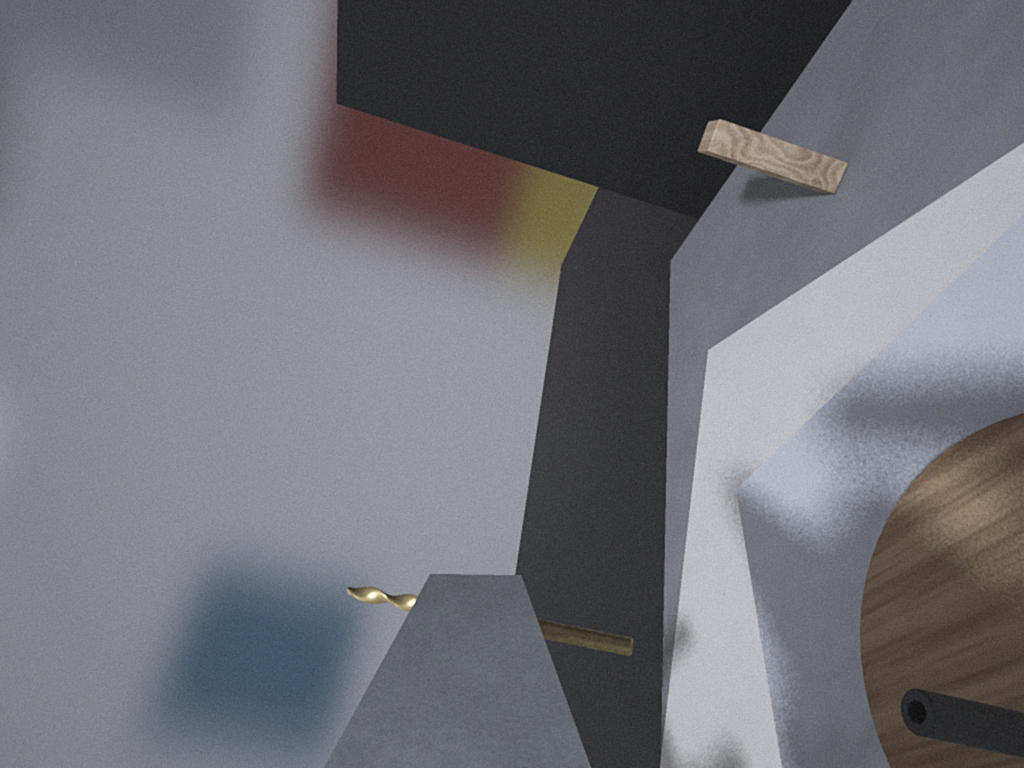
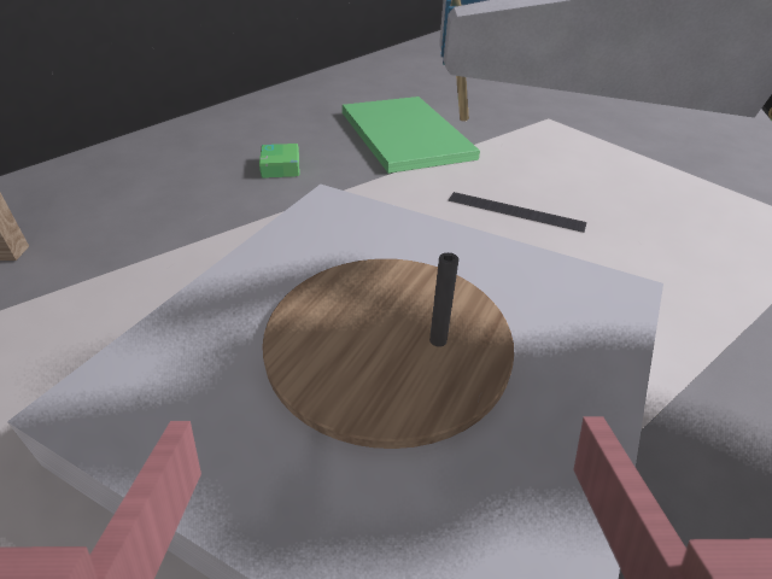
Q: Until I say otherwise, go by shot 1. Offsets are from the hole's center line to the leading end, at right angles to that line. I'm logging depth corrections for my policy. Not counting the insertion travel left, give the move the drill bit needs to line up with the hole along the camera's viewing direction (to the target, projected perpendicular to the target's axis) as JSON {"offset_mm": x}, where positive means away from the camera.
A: {"offset_mm": -0.7}
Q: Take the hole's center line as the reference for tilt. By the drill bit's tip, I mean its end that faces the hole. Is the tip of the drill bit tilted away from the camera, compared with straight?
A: No
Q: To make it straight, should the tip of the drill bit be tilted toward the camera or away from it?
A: The tip should be tilted 17° away from the camera.
